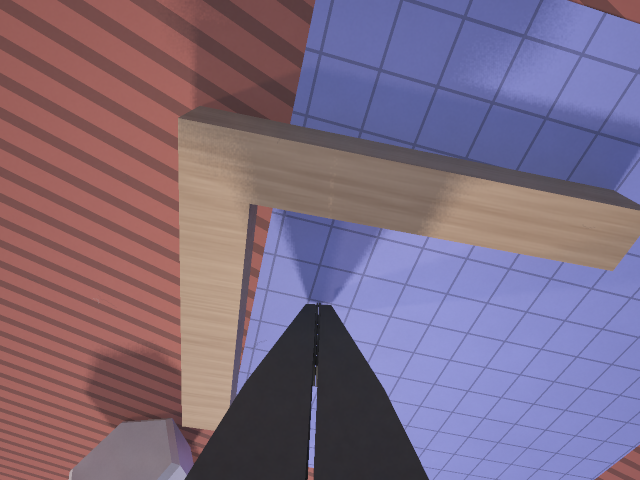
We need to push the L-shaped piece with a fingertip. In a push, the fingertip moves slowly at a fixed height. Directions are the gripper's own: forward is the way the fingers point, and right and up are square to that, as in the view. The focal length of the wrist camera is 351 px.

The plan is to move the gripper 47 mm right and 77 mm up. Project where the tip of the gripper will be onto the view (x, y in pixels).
[468, 136]

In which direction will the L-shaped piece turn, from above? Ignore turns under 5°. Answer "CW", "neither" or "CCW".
CCW
